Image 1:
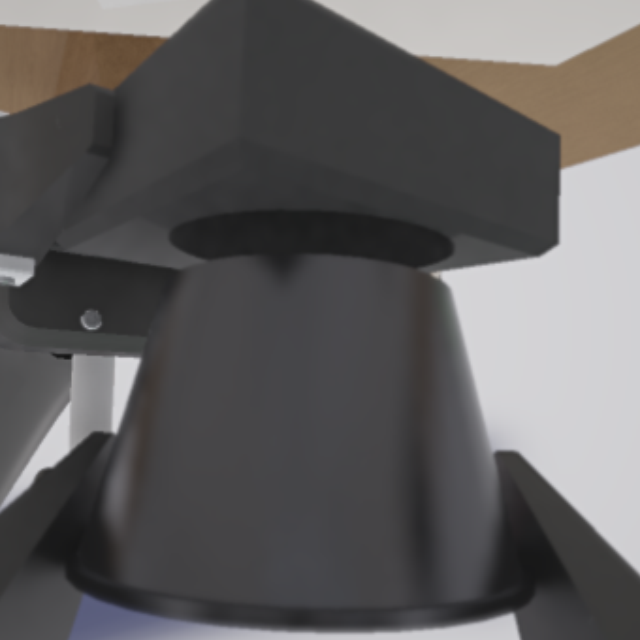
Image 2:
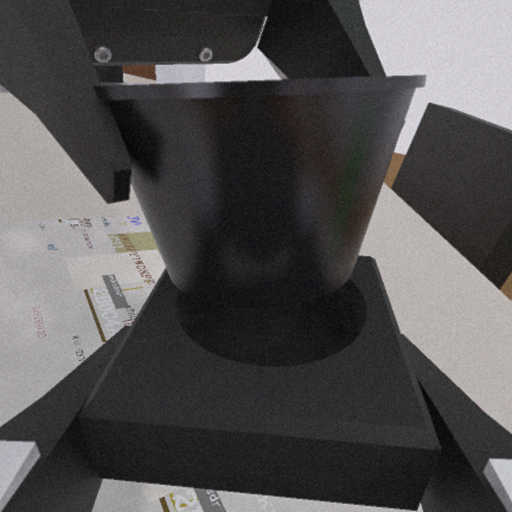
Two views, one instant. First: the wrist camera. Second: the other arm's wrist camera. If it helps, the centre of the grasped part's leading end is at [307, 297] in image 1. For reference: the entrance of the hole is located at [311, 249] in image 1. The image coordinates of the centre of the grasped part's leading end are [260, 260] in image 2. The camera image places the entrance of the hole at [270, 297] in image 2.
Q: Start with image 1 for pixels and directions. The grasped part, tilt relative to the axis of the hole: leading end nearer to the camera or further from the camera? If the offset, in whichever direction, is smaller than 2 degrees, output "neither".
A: Further

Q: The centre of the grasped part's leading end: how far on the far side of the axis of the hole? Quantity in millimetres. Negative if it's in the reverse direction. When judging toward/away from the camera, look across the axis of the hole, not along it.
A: -5

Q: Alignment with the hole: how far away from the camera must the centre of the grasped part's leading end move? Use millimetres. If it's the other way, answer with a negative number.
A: 5
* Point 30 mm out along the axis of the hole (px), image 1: [303, 419]
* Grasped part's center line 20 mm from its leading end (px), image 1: [303, 416]
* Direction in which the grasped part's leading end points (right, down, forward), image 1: [0.04, -0.98, 0.18]
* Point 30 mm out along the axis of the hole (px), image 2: [274, 190]
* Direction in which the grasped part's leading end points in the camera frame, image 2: [0.03, 0.91, 0.42]
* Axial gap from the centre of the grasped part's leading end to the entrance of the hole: 9 mm
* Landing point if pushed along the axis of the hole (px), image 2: [260, 288]
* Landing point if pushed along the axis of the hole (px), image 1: [310, 243]
